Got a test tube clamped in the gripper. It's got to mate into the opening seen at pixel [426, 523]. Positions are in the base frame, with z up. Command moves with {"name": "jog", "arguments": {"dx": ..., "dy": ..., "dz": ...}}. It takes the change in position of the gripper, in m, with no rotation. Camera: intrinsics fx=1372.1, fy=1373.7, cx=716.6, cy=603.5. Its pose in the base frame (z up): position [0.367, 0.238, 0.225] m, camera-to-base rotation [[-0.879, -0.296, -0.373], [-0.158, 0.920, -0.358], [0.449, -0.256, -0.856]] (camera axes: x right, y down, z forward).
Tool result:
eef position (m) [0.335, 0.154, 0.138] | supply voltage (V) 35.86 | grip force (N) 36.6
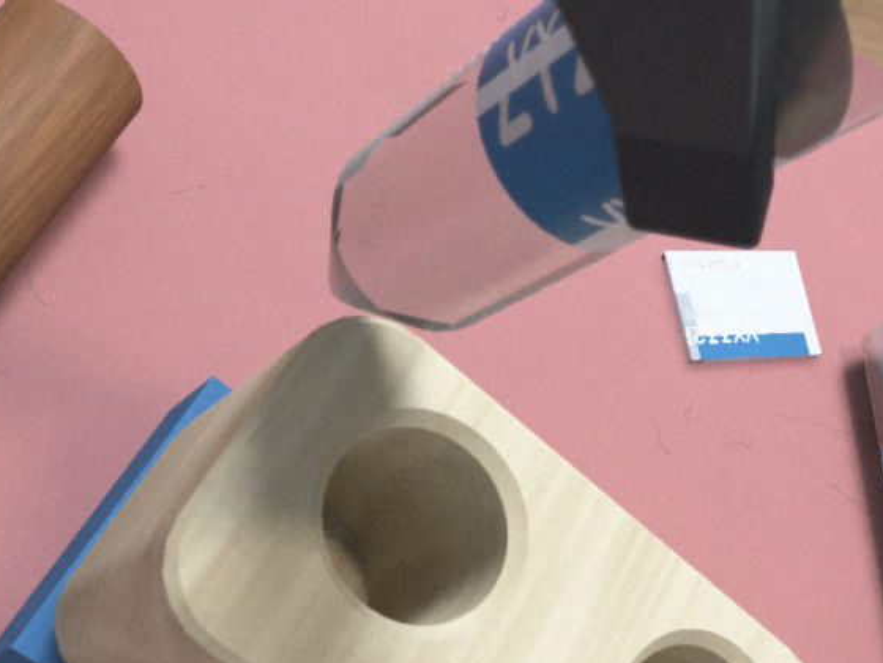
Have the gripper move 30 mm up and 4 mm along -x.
{"name": "jog", "arguments": {"dx": -0.004, "dy": 0.000, "dz": 0.030}}
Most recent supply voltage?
35.86 V
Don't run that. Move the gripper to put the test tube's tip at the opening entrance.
{"name": "jog", "arguments": {"dx": -0.018, "dy": 0.024, "dz": -0.007}}
